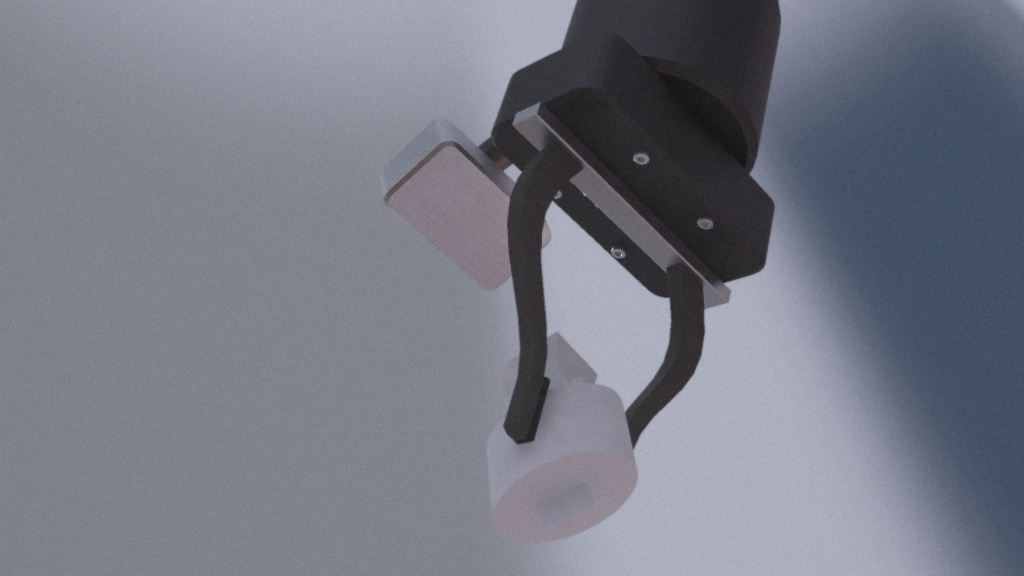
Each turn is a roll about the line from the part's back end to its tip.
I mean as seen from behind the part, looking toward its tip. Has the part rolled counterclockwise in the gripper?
yes
